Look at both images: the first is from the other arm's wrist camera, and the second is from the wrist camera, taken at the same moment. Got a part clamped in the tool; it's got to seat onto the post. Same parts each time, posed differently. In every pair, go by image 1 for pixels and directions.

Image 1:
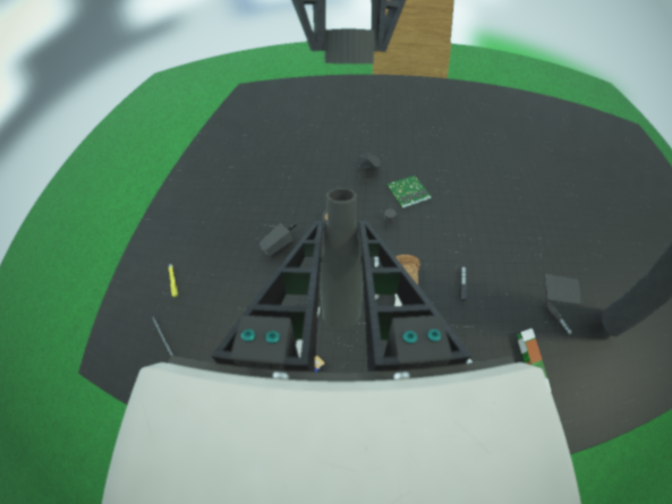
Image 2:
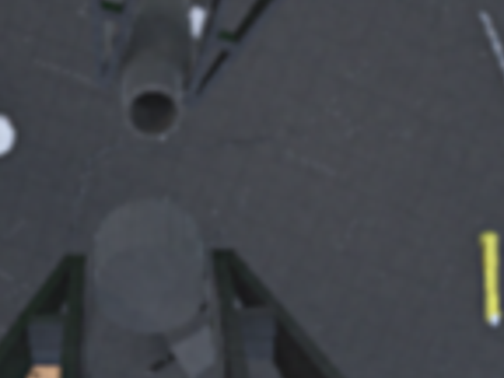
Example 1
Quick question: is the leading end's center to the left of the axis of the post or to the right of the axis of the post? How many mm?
Right, 3.2 mm
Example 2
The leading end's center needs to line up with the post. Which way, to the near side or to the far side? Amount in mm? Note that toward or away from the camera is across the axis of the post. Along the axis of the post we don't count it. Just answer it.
Far side, 3.3 mm
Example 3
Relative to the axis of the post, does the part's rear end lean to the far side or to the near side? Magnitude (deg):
Far side, 0.4°
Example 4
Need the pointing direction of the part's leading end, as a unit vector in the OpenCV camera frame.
[0.00, 0.81, 0.58]

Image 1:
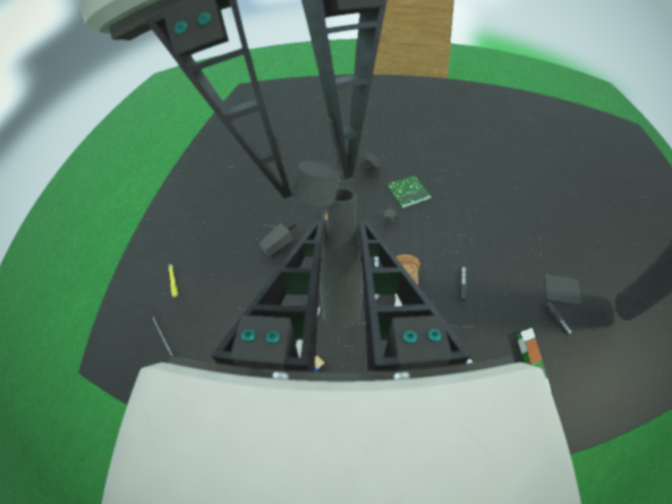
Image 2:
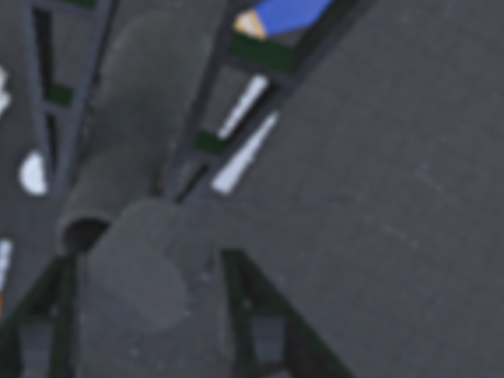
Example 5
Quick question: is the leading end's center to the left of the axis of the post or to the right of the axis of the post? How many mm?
Left, 13.1 mm
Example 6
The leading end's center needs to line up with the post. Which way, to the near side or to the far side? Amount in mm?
Far side, 6.9 mm
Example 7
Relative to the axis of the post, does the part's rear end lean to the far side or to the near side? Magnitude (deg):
Far side, 2.7°
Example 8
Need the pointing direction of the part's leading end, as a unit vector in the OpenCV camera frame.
[-0.22, 0.82, 0.53]

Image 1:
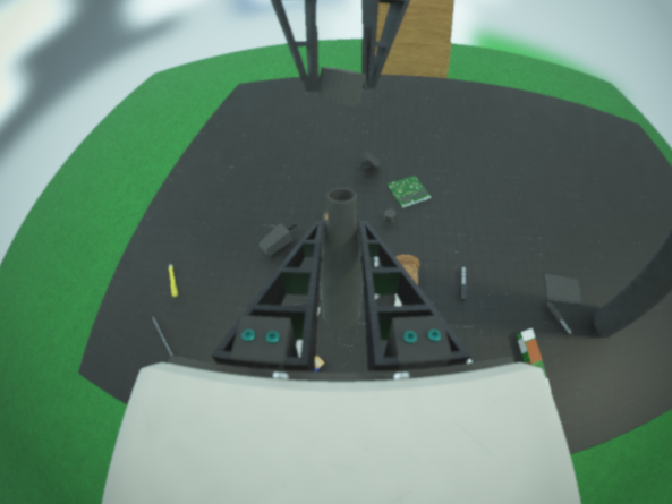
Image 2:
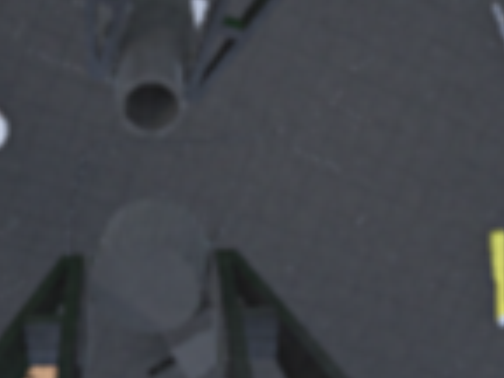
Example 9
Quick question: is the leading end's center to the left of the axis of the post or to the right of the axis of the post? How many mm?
Left, 1.6 mm
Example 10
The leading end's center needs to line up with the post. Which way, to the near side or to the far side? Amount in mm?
Near side, 5.4 mm
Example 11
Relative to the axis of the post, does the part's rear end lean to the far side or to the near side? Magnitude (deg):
Far side, 1.2°
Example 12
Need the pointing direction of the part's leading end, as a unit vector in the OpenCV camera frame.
[-0.18, 0.81, 0.56]

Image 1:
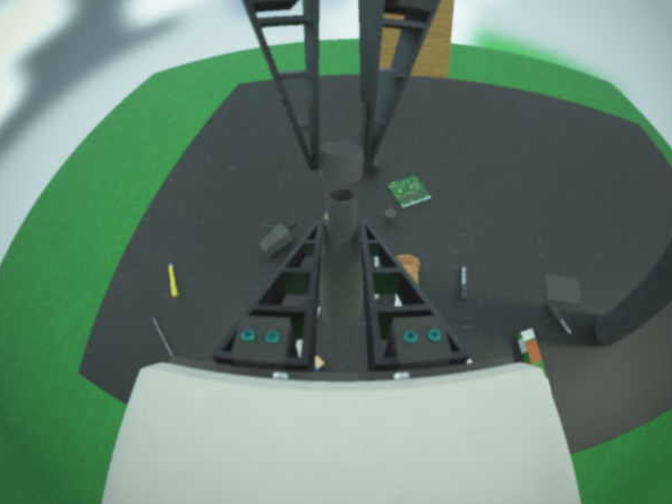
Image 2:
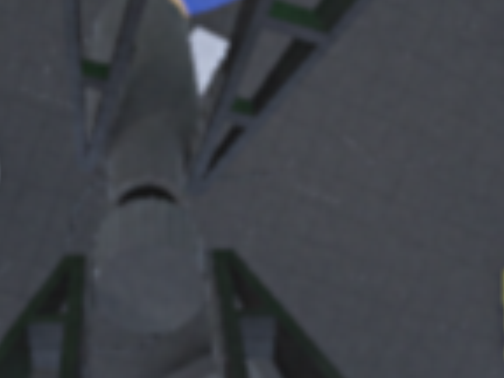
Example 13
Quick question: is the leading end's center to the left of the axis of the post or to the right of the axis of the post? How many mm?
0.0 mm
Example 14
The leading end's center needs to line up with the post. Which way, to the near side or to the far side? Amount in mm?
0.0 mm
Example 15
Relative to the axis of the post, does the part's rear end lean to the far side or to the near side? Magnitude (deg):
0.0°
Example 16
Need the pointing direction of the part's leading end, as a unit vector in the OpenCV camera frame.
[0.00, 0.81, 0.59]

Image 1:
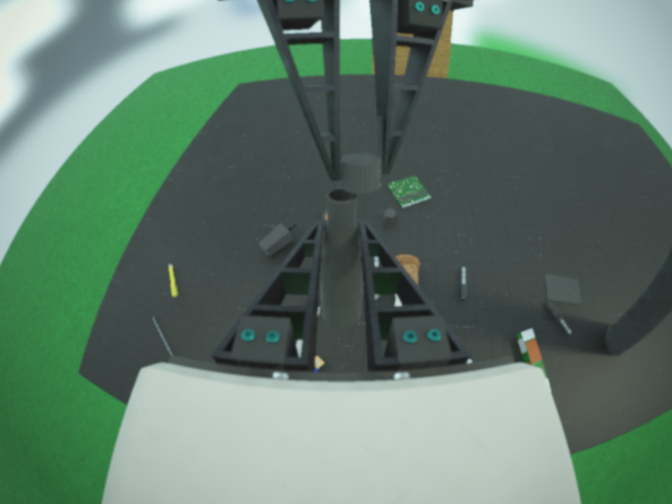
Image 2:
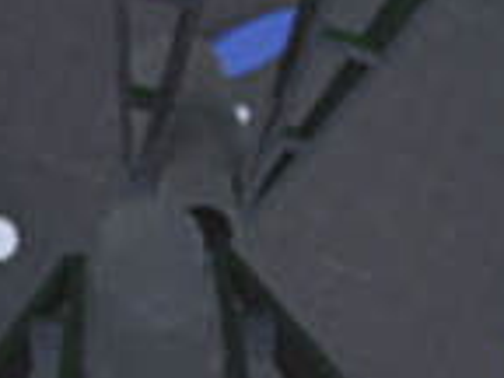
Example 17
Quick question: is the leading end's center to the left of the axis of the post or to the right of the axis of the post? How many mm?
Right, 9.2 mm
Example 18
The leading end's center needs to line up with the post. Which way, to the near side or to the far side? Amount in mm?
Near side, 2.8 mm
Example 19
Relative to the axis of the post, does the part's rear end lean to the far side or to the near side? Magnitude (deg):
Far side, 5.1°
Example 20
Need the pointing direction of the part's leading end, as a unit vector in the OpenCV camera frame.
[0.02, 0.86, 0.51]

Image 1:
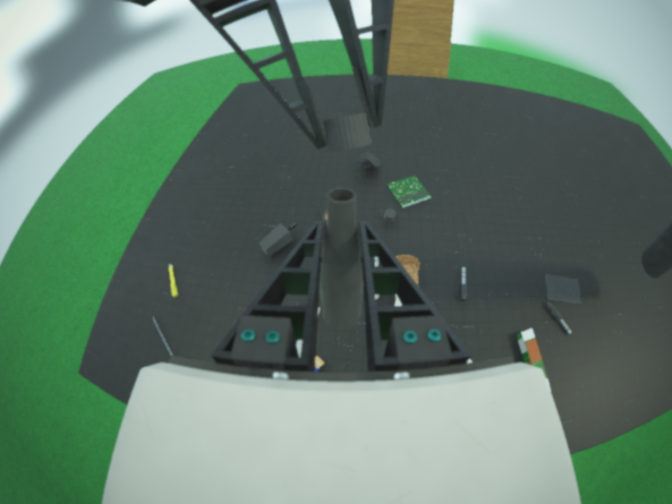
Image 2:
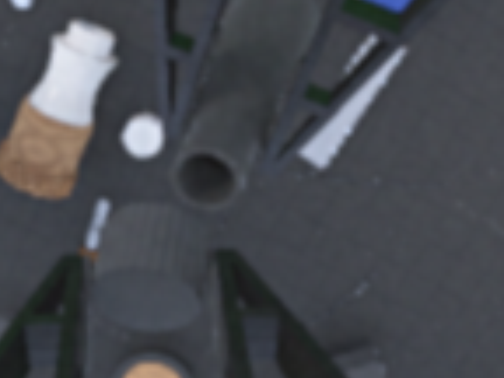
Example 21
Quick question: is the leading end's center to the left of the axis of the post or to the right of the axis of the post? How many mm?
Right, 3.9 mm
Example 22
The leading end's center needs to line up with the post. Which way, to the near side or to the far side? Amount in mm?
Far side, 1.0 mm
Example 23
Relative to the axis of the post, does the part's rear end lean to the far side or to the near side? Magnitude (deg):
Far side, 13.6°
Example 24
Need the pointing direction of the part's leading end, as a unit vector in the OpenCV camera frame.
[0.18, 0.91, 0.37]
